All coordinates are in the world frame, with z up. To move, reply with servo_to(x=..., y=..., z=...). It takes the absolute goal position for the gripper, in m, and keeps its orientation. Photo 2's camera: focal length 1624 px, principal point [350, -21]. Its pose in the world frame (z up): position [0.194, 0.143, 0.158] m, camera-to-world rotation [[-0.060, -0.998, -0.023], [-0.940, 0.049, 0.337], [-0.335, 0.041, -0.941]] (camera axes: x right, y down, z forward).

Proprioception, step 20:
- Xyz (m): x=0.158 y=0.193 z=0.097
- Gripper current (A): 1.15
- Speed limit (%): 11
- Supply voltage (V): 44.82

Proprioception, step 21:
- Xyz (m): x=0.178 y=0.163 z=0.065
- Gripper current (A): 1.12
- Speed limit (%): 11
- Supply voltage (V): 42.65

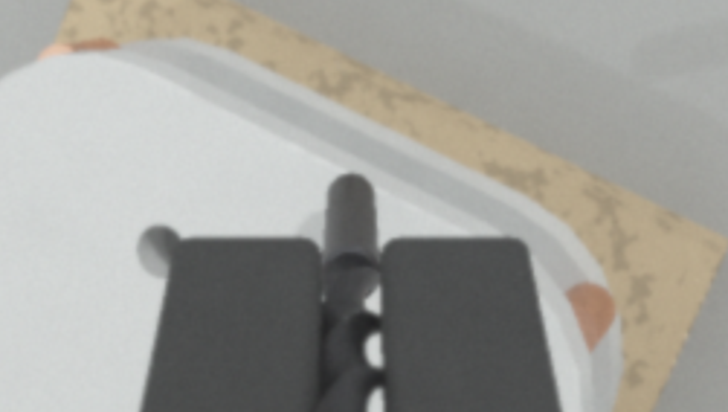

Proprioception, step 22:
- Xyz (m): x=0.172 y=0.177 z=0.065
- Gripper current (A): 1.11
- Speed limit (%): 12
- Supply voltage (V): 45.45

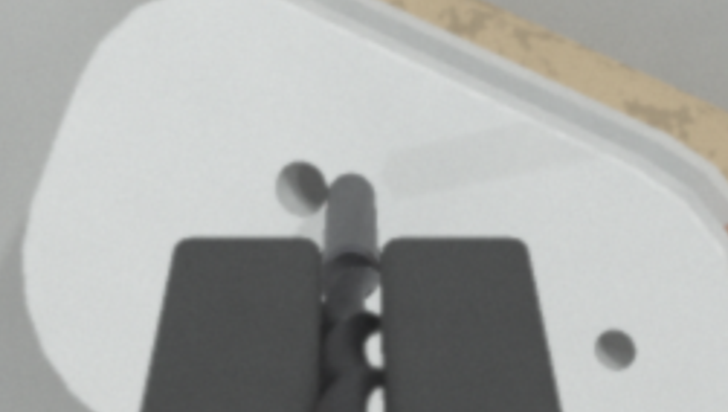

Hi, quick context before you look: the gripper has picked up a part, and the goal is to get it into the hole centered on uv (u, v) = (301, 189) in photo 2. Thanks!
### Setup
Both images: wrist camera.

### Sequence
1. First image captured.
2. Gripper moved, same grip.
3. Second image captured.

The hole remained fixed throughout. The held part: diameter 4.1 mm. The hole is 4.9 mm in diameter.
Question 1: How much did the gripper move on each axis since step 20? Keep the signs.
x=0.014 y=-0.016 z=-0.032

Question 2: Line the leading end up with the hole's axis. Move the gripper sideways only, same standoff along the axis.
servo_to(x=0.172, y=0.183, z=0.065)
